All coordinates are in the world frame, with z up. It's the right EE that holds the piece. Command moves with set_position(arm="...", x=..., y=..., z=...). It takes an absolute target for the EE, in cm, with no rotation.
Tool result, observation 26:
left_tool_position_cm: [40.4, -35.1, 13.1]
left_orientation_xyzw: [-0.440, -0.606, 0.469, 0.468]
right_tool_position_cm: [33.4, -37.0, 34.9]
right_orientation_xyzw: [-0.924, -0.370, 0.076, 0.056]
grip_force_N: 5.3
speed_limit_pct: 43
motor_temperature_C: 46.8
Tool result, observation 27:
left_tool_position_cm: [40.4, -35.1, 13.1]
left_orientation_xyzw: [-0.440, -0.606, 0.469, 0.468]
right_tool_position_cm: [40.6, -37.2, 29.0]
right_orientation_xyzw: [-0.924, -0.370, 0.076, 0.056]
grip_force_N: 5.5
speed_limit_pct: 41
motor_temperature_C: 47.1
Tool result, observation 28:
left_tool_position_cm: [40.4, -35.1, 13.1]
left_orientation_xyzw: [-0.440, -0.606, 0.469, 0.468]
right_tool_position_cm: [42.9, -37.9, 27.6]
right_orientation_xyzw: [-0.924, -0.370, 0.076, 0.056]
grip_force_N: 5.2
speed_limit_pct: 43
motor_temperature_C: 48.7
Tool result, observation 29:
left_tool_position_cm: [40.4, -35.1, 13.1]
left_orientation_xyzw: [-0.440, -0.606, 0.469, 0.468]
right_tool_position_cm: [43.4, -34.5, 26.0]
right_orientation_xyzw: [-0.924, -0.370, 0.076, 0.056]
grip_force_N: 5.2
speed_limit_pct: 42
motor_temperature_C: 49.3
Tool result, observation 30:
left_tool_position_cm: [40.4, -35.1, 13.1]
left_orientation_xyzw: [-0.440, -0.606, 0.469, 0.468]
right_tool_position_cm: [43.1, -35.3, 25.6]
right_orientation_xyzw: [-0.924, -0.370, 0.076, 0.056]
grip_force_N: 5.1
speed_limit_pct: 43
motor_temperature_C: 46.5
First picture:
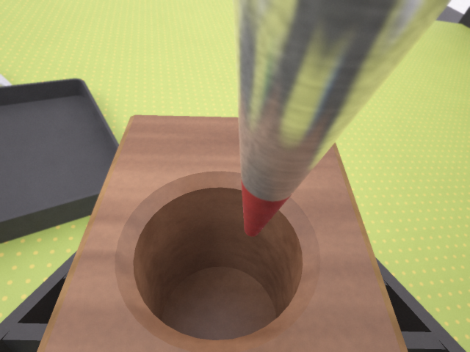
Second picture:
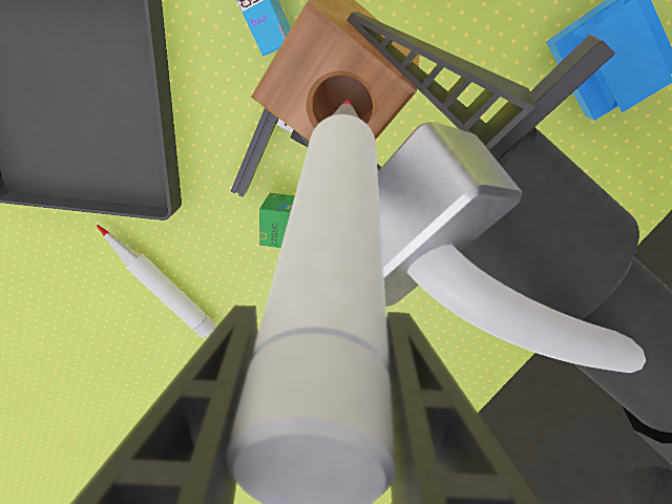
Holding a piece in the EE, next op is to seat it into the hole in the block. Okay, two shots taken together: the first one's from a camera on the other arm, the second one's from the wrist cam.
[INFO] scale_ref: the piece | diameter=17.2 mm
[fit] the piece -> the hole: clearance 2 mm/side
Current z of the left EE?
13.1
